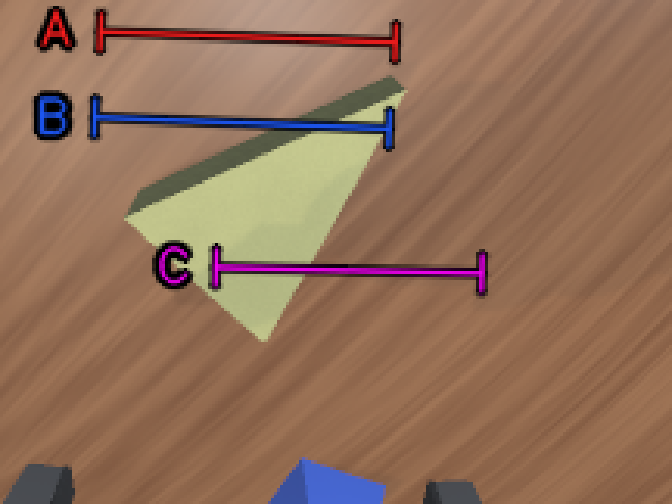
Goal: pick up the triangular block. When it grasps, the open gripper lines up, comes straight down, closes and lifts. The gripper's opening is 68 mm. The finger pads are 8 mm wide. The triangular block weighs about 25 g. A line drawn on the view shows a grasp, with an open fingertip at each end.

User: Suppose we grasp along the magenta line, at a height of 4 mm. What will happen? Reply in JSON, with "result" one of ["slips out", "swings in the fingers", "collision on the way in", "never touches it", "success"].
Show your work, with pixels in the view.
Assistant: Open fingertips: (215, 267) and (482, 273)
Way in: a finger hits the triangular block at (209, 280).
Answer: {"result": "collision on the way in"}
